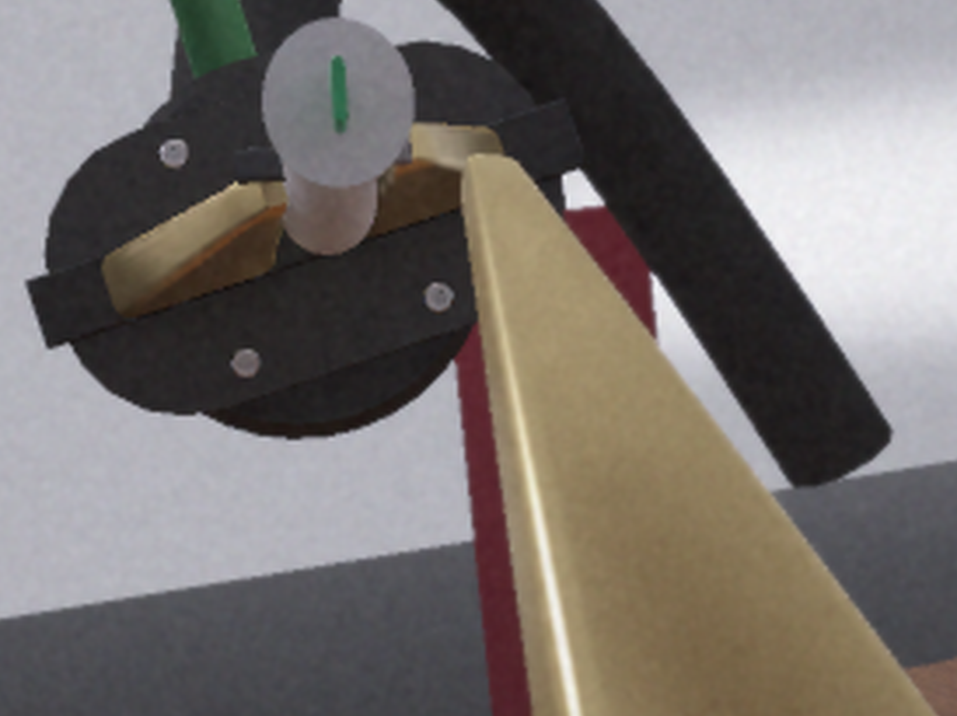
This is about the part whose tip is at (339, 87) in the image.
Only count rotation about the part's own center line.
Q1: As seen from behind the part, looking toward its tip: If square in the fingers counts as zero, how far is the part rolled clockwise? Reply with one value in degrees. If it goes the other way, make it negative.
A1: -15
